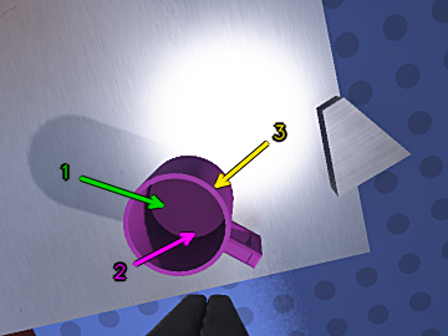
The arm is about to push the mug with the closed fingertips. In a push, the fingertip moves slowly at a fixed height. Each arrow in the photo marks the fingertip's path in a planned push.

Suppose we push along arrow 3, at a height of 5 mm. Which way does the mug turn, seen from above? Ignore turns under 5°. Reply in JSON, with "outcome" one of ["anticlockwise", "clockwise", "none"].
{"outcome": "none"}
